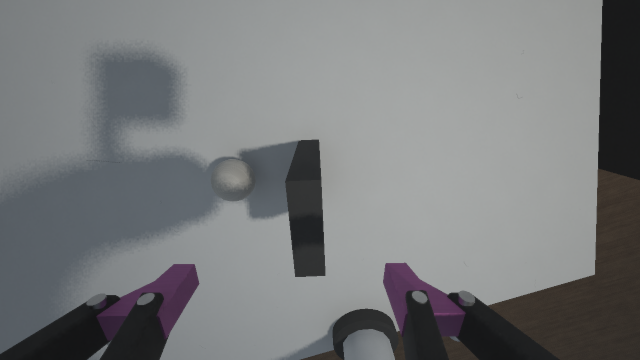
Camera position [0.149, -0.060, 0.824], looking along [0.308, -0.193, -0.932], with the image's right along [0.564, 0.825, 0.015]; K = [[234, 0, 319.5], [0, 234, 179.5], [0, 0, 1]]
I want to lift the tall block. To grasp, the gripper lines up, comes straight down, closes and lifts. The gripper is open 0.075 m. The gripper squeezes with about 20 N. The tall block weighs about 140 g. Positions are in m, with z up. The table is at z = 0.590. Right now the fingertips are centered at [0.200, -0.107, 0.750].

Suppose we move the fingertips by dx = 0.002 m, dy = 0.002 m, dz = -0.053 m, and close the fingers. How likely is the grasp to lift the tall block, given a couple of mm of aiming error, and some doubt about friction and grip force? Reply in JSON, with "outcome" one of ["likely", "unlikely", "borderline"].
{"outcome": "likely"}

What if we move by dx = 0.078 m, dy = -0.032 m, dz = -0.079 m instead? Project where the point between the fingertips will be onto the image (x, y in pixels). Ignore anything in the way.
[325, 282]

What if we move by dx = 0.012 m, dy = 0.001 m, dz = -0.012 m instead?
[309, 269]

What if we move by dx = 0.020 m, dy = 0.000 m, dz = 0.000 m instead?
[319, 304]

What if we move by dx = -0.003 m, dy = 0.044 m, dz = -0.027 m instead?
[368, 183]
